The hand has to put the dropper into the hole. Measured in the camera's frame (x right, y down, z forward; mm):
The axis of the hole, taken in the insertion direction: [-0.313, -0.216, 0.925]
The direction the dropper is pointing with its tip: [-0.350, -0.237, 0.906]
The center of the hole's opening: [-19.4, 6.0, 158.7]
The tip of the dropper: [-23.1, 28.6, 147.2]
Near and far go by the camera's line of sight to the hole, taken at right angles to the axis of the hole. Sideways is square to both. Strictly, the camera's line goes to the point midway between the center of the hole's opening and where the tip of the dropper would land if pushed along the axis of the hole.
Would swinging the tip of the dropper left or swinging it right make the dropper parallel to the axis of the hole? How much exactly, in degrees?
1° right

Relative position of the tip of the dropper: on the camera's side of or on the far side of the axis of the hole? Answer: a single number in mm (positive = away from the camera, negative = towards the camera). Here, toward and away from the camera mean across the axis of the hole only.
13.7

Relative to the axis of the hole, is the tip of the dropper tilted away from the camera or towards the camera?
Towards

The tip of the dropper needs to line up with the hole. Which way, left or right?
Right
